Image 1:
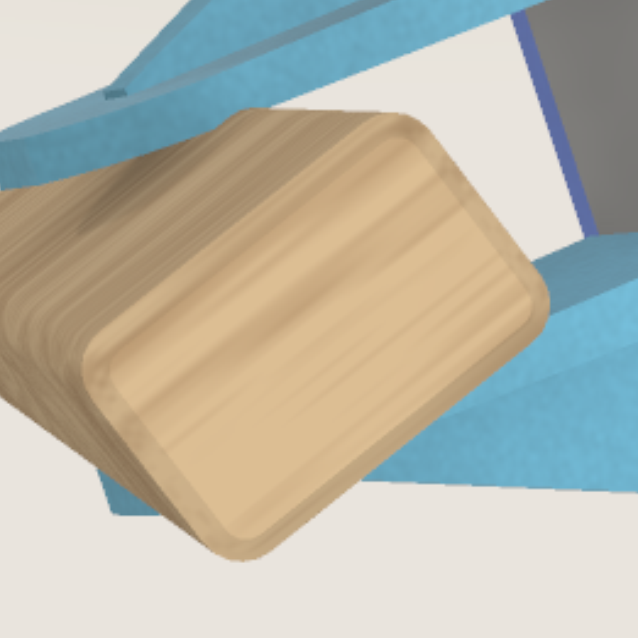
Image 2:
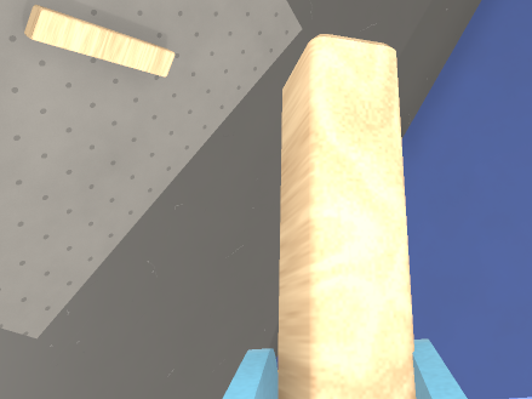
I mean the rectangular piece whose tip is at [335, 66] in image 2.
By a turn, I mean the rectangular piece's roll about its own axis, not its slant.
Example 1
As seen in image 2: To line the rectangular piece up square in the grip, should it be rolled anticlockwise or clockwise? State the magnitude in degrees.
19° anticlockwise
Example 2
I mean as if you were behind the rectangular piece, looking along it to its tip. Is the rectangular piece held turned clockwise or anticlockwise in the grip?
clockwise
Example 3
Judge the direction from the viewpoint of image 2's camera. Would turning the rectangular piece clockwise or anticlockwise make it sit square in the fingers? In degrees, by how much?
19° anticlockwise
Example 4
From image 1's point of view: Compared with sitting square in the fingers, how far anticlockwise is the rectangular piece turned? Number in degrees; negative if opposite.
+19
